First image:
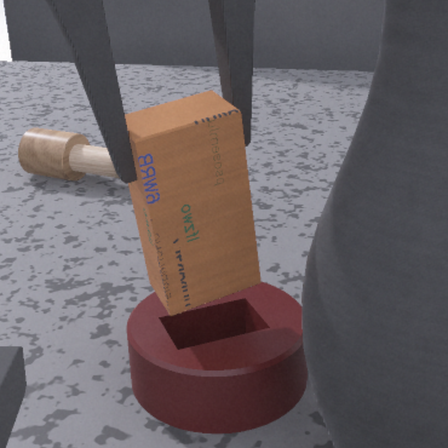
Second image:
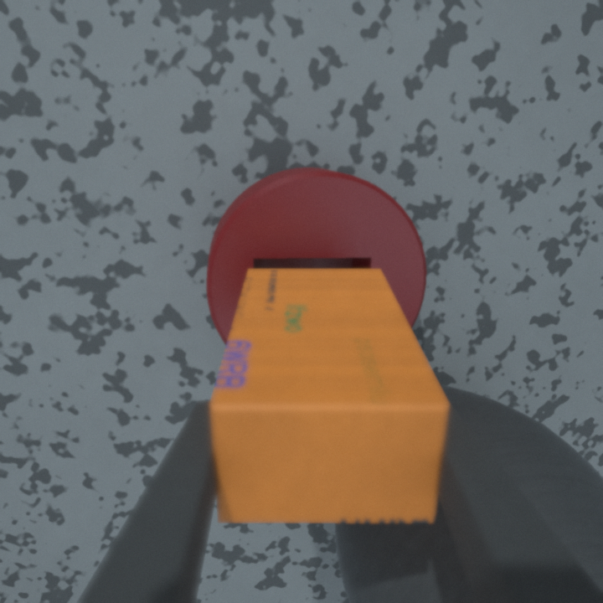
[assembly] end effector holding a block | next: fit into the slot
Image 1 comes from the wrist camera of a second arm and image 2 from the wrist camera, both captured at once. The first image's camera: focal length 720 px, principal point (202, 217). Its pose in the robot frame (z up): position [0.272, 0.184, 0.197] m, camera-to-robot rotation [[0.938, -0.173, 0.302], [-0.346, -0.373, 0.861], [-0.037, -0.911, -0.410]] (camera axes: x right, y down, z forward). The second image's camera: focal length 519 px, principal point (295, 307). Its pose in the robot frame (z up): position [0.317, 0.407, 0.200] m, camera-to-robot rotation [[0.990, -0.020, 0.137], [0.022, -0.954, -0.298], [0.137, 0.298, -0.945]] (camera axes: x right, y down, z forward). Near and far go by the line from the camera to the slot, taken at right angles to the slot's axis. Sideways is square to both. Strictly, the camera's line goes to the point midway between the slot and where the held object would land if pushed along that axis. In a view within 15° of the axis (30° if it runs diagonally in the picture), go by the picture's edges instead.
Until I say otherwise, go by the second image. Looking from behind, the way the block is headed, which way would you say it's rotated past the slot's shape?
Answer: Counterclockwise.
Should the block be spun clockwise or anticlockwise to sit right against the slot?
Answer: clockwise
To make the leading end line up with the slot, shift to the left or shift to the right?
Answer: Right
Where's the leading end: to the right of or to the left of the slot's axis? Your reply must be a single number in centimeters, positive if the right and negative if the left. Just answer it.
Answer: -0.11
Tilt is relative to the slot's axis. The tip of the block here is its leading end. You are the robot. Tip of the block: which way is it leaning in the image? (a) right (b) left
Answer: a
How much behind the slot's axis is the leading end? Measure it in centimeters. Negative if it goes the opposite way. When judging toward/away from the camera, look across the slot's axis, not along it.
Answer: -0.20
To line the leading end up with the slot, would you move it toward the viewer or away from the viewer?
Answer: Away
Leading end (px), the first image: (204, 284)
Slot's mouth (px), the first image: (213, 322)
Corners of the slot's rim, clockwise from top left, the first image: (158, 317), (245, 298), (270, 327), (177, 350)
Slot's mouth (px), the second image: (312, 295)
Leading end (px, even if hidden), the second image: (313, 307)
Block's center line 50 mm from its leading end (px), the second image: (324, 432)
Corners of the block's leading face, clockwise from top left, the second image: (251, 270), (377, 270), (373, 341), (253, 341)
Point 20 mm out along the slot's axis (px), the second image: (326, 319)
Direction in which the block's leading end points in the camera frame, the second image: [0.00, -0.37, 0.93]
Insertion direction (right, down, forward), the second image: [-0.14, -0.30, 0.94]
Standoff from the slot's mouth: 1.39 cm
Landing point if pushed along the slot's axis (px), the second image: (304, 291)
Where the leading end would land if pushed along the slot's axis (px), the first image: (206, 322)
